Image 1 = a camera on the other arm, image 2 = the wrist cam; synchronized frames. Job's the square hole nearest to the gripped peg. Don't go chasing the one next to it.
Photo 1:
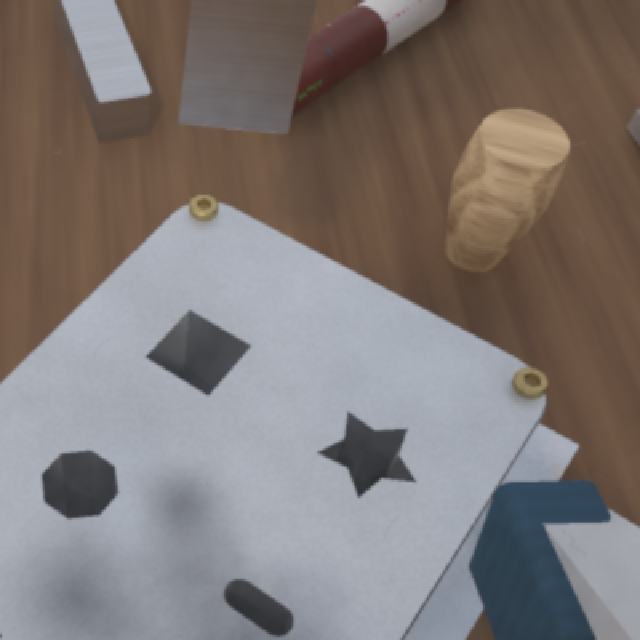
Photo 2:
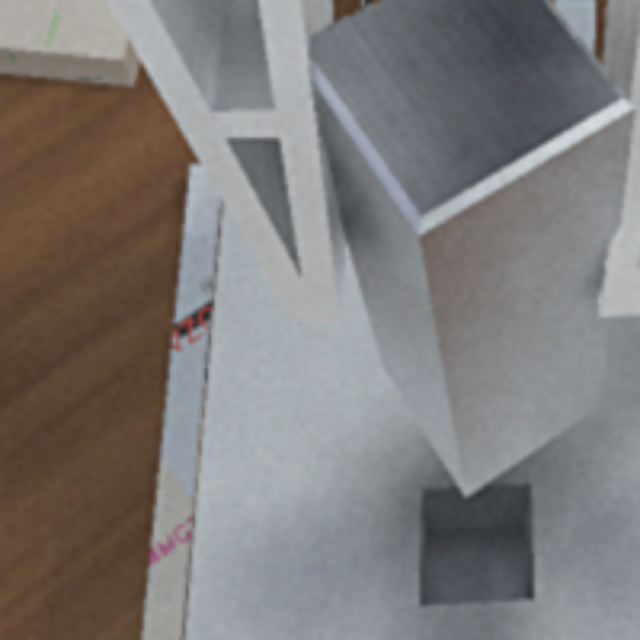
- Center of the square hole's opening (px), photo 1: (198, 351)
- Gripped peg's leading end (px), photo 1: (234, 97)
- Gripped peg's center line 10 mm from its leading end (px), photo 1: (243, 38)
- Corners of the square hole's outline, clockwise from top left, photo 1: (189, 309), (251, 345), (208, 396), (145, 357)
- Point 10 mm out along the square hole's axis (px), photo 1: (202, 321)
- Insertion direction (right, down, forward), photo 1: [0.00, 0.54, 0.84]
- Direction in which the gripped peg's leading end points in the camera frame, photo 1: [-0.04, 0.57, 0.82]
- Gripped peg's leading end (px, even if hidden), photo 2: (490, 389)
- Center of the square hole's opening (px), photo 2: (476, 543)
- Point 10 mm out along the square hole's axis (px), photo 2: (477, 527)
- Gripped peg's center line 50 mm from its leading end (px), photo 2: (470, 168)
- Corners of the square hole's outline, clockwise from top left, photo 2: (419, 488), (531, 483), (535, 599), (418, 606)
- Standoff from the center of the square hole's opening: 66.2 mm
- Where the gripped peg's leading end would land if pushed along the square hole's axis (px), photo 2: (482, 532)
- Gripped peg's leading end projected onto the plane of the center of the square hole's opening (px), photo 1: (201, 357)

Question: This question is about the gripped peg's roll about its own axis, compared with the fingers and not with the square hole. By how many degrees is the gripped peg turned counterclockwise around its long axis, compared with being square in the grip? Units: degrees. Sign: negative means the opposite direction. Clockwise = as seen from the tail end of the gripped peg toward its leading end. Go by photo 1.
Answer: 32

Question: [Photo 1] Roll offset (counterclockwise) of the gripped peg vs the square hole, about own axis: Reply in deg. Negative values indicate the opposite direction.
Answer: 32

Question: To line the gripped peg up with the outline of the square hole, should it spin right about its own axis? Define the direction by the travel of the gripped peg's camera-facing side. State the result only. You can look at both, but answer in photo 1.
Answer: No

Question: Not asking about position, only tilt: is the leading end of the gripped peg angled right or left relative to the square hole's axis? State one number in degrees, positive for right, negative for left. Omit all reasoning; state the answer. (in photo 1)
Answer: -2

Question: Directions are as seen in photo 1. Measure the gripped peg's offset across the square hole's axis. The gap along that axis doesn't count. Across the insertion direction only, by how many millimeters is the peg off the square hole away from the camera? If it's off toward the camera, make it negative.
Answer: -1.5 mm

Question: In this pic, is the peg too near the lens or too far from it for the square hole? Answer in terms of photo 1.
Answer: Too near
